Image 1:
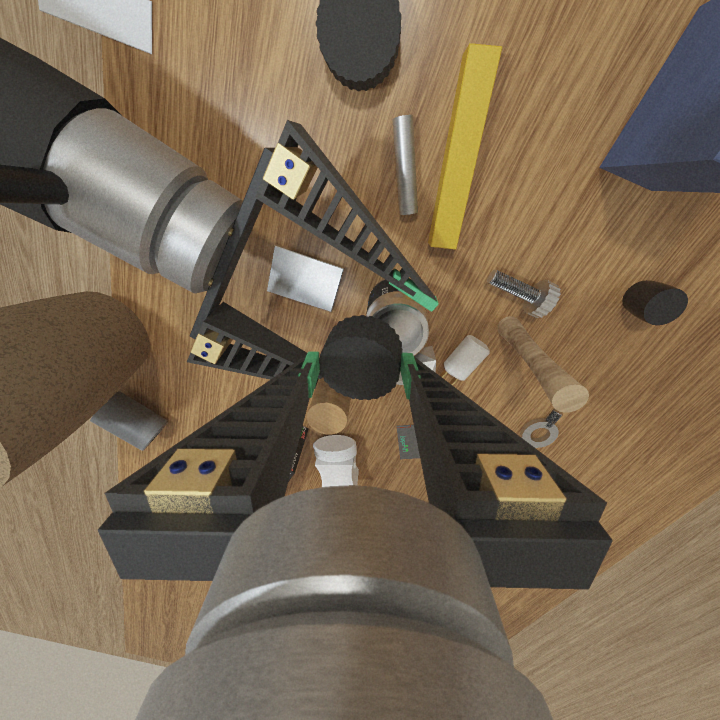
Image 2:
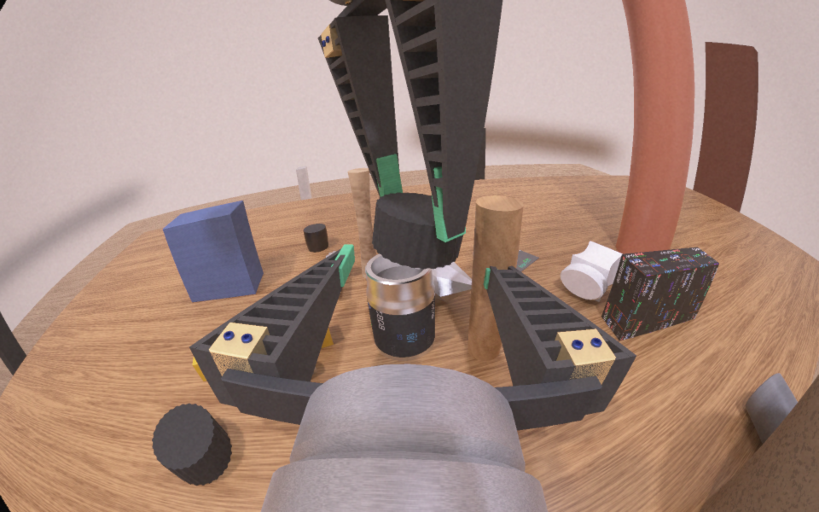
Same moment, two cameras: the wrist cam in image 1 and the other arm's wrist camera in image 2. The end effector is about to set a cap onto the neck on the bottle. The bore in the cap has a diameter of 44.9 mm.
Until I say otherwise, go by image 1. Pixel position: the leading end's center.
(364, 347)

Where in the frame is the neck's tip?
(397, 333)

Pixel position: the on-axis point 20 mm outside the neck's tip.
(398, 346)

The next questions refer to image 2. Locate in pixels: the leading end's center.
(415, 245)

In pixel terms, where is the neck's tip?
(398, 264)

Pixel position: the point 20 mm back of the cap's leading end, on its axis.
(421, 212)

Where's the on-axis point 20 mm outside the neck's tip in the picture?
(396, 236)

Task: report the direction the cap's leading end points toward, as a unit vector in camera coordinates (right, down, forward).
[-0.15, 0.87, 0.47]

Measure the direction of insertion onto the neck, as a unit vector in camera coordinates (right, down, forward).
[0.04, 0.88, 0.47]

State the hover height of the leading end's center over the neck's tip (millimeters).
21.9 mm

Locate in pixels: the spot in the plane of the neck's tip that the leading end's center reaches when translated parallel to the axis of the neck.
(417, 278)

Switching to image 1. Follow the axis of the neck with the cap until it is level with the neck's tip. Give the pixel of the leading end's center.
(366, 333)

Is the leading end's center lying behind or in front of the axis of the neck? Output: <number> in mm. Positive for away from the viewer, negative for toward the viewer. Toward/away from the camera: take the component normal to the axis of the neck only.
0.4

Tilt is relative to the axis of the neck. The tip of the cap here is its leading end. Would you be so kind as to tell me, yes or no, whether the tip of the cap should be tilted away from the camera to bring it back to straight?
Yes

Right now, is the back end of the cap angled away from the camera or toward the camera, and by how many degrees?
Away from the camera, 9.3 degrees

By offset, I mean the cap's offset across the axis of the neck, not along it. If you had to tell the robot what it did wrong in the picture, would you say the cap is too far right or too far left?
I'd say it's too far left.

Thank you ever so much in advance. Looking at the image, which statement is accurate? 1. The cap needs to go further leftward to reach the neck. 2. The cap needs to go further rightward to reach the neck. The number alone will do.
2
